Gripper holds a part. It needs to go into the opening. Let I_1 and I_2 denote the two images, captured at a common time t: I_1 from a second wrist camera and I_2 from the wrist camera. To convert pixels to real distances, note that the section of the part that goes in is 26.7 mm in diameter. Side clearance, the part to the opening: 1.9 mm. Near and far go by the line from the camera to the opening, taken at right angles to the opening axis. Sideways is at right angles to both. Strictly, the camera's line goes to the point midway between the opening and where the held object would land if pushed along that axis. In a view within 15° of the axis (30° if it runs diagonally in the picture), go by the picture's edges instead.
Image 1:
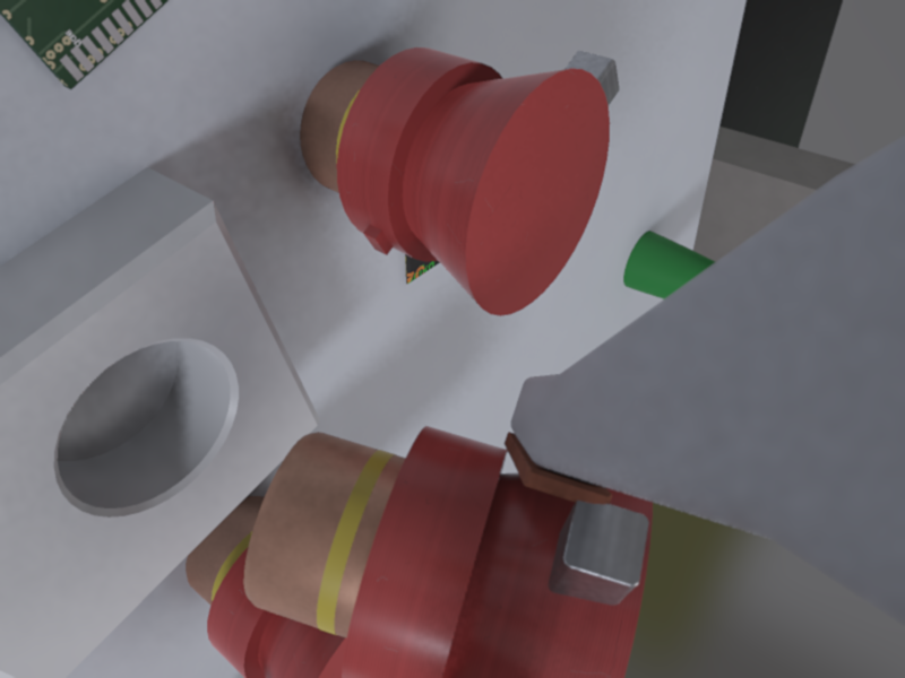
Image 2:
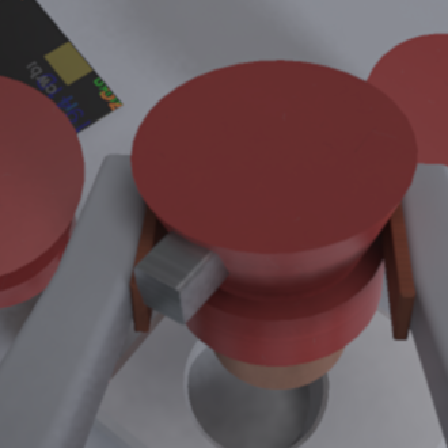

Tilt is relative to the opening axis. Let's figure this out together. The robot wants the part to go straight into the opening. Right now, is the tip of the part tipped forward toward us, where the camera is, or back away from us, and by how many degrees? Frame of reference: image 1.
Forward toward us, 15.8 degrees.
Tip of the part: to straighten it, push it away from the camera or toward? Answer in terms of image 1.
Away
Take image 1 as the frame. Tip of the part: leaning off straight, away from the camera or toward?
Toward
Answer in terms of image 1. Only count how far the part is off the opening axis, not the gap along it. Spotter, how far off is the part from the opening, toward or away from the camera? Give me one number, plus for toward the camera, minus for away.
-4.7 mm
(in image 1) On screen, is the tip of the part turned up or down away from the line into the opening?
down
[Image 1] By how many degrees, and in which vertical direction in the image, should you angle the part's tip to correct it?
19.0° up
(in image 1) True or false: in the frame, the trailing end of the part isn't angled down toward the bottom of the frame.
True
